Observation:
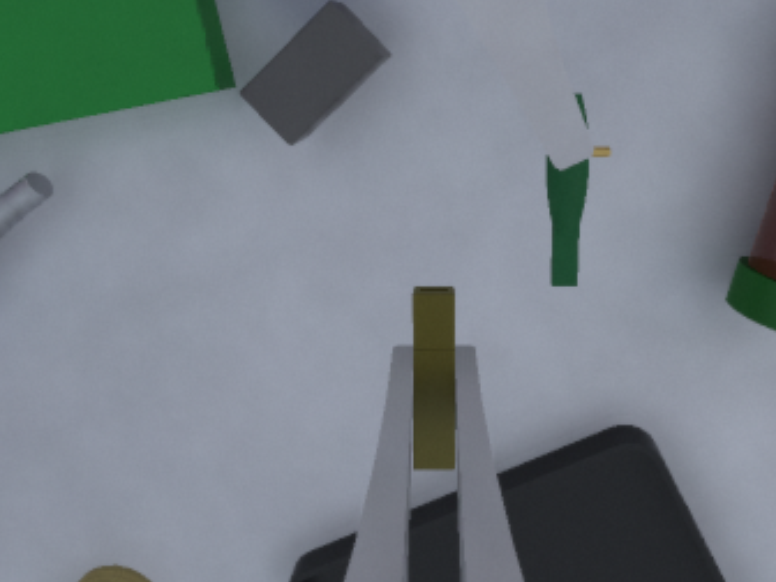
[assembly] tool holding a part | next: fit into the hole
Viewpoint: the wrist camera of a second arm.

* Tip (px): (564, 285)
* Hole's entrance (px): (433, 289)
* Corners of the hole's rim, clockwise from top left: (420, 288), (447, 288), (447, 291), (420, 291)
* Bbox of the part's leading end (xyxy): [550, 284, 577, 286]
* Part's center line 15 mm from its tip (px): (566, 206)
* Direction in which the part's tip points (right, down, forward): [0.00, 0.99, 0.15]
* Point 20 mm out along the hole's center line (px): (433, 187)
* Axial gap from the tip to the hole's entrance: 2.2 mm
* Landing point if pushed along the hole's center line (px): (563, 296)
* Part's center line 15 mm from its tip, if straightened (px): (566, 206)
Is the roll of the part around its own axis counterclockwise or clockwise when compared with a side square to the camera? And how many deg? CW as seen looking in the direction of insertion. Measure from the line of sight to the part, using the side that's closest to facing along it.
Can't tell exactly from this view: probably between 11 degrees counterclockwise and 53 degrees counterclockwise. A closer look or another angle would help.
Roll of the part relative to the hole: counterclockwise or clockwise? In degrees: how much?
Hard to tell from this view: somewhere between 7 degrees clockwise and 35 degrees counterclockwise. I'd look again from closer, or from another side.
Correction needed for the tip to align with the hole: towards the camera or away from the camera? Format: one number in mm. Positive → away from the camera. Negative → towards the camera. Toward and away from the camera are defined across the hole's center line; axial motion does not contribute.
1.4
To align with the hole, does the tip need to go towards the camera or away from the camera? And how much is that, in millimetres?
1.4 mm away
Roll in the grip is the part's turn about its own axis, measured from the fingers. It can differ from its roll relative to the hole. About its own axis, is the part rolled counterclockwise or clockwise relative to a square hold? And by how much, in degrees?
Can't tell exactly from this view: somewhere between 8 degrees clockwise and 34 degrees counterclockwise. A closer look or another angle would help.
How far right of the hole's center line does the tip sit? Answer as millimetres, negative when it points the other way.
24.5
